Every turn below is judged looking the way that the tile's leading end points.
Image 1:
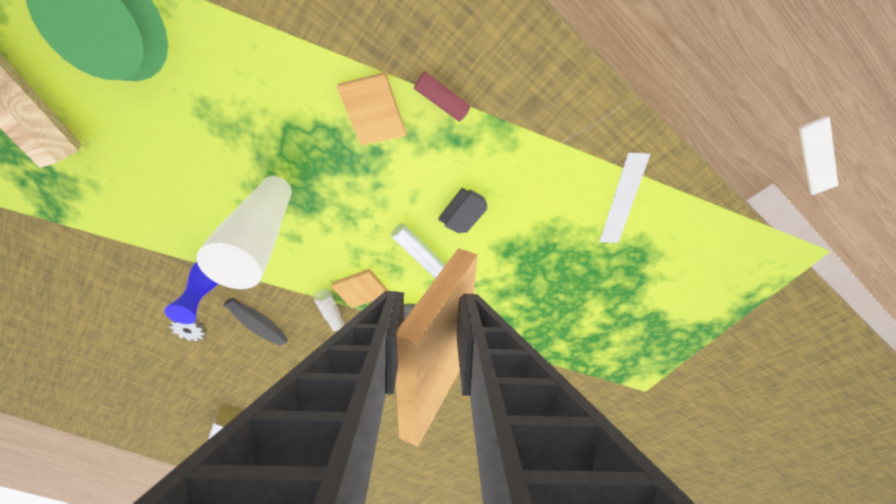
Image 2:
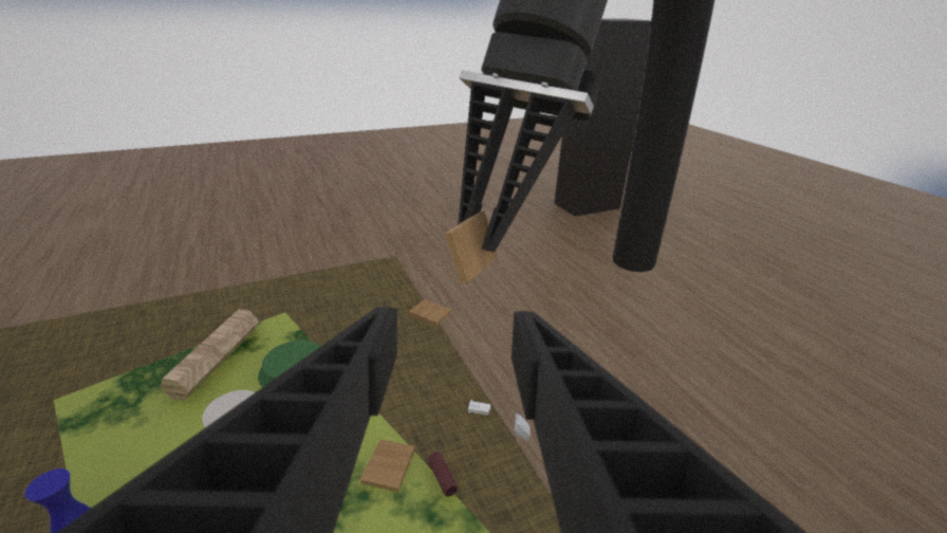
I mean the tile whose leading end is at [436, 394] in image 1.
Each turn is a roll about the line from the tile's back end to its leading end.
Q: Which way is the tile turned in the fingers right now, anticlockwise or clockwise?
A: Clockwise
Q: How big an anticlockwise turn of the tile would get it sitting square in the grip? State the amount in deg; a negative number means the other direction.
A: 26
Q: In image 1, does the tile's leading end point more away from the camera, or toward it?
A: Away
